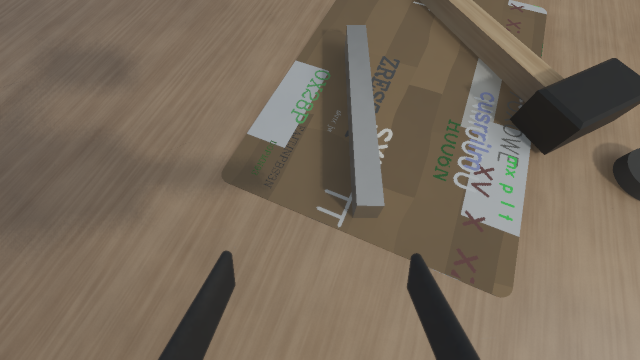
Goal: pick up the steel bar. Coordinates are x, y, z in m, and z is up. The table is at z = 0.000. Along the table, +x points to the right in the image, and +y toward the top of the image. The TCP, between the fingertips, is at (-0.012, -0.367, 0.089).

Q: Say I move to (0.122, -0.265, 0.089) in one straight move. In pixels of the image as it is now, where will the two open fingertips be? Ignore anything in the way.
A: (505, 72) and (628, 73)

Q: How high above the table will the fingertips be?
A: 0.089 m

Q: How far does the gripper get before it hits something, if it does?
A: All the way
